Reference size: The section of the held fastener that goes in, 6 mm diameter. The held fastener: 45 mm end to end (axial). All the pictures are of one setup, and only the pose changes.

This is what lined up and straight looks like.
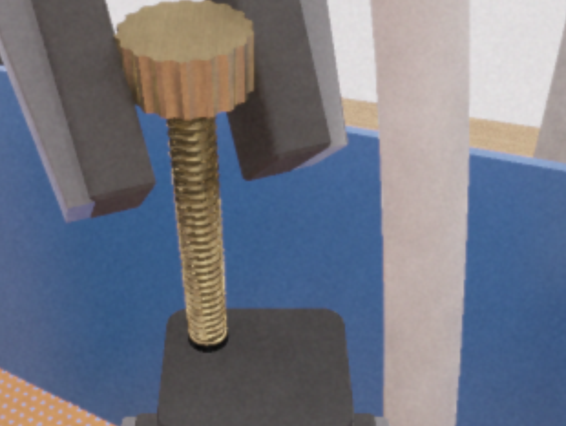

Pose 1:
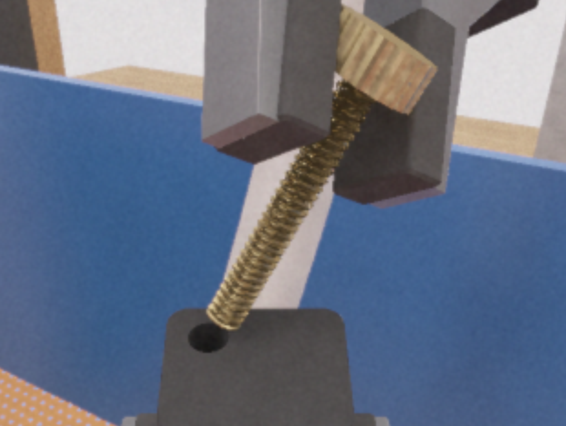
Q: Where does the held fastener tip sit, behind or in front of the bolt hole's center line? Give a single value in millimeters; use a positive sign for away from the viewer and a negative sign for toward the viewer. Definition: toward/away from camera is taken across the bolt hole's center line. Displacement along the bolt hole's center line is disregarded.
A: +2.2

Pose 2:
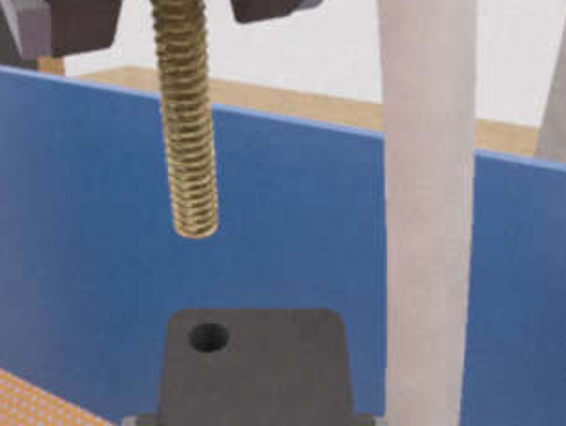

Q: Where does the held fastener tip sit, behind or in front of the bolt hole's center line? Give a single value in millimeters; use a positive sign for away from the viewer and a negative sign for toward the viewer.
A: +1.9
